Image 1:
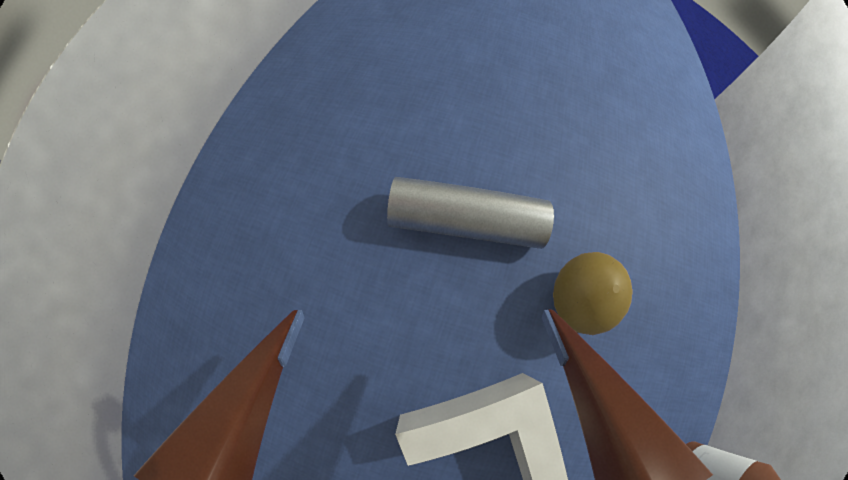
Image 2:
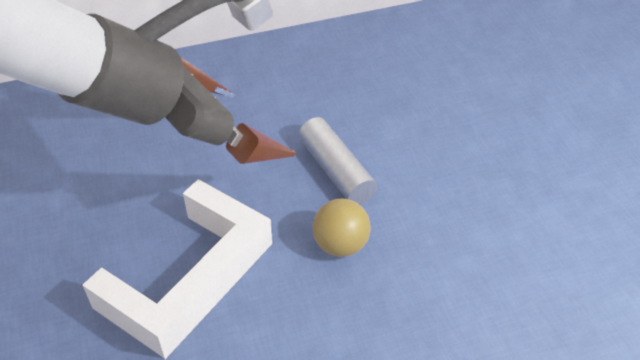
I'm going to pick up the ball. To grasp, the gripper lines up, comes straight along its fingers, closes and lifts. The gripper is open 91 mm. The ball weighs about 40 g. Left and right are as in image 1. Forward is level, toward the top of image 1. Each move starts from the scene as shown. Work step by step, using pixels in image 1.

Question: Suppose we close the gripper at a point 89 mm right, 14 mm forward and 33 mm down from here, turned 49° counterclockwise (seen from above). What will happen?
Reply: Open fingertips: (544, 354) and (624, 222)
Their height above the table: 45 mm
Way in: clear.
The fingers overlap it by 8 mm from their tips.
They meet a corner or a slope.
That's too steep for friction to hold.
Answer: It slips out as the fingers close.

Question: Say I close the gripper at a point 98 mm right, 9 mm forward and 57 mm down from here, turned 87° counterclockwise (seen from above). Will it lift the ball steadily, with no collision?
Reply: Open fingertips: (582, 369) and (578, 224)
Their height above the table: 21 mm
Way in: clear.
The fingers overlap it by 31 mm from their tips.
Width at the pads: 49 mm
Once gripped, the pads press on it head-on.
Weight: about 40 g
Center of mass: (592, 293)
The pads can hold that.
Answer: Yes.

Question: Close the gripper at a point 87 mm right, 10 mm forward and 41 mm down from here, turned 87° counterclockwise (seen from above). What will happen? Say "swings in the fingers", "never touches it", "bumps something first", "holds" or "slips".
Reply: Open fingertips: (579, 373) and (575, 213)
Their height above the table: 37 mm
Way in: clear.
The fingers overlap it by 21 mm from their tips.
They meet a corner or a slope.
That's too steep for friction to hold.
Answer: slips
